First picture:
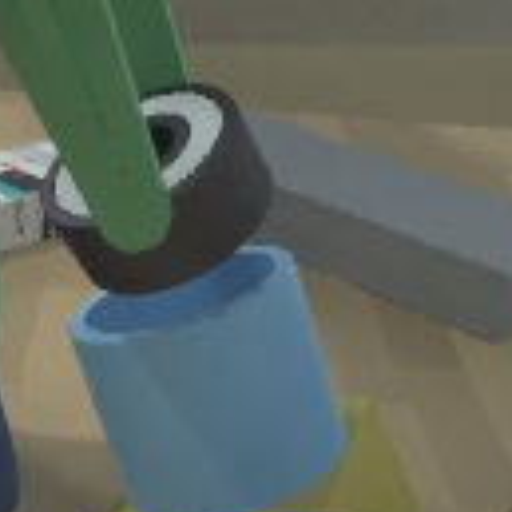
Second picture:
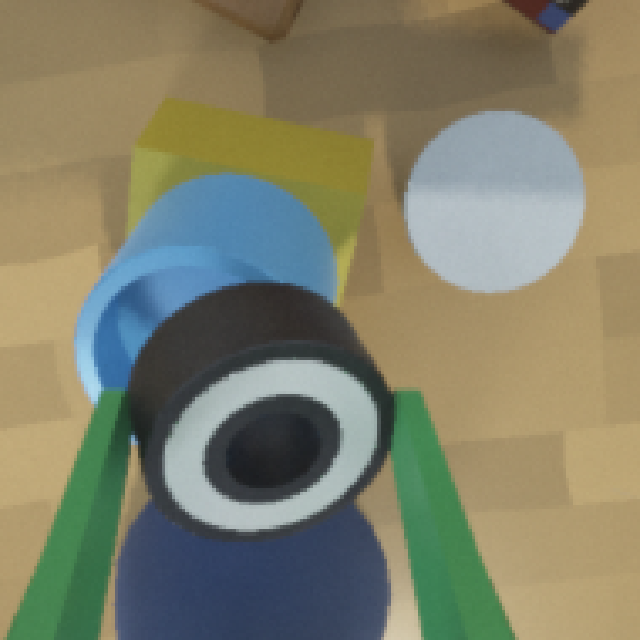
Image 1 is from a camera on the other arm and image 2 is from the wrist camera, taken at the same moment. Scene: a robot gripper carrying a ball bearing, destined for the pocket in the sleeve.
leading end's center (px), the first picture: x=176, y=219
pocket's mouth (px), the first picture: x=179, y=289
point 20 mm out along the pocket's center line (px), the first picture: x=144, y=181
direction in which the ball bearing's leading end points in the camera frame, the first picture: [0.39, 0.69, 0.60]
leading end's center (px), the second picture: x=247, y=386
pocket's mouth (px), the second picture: x=197, y=366
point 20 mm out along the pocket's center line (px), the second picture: x=170, y=436
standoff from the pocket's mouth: 14.8 mm
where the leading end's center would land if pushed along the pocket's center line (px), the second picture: x=261, y=338
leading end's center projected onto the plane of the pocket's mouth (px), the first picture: x=203, y=302
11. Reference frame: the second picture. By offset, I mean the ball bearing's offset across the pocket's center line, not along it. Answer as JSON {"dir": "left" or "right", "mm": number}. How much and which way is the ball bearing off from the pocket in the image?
{"dir": "right", "mm": 8.1}
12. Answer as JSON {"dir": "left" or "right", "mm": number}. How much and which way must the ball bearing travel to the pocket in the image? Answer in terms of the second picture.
{"dir": "left", "mm": 8.1}
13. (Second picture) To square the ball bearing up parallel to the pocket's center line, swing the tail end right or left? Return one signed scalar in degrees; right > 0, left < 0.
-22.9
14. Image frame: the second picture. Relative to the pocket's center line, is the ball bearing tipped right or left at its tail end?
right
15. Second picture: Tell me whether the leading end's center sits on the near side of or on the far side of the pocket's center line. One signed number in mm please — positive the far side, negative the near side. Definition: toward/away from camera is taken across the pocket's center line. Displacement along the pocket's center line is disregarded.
-8.8
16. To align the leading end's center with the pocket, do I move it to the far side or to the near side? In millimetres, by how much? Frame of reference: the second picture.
8.8 mm to the far side
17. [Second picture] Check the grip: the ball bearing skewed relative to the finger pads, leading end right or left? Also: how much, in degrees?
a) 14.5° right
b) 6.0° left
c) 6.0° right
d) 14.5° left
d
